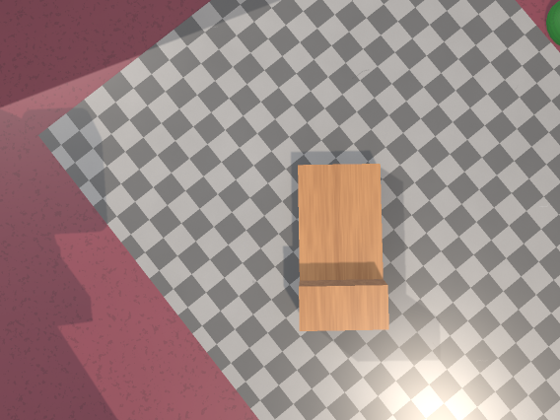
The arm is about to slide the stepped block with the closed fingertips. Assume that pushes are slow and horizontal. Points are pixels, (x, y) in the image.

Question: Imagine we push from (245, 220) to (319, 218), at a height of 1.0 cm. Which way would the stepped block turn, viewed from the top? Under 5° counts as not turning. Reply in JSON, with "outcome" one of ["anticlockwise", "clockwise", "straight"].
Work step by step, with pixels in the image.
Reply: In the image, it goes mostly right.
The center of mass is at (340, 255).
The push's line passes above the center of mass.
Pushing right, above the center of mass, turns it clockwise.
Answer: {"outcome": "clockwise"}
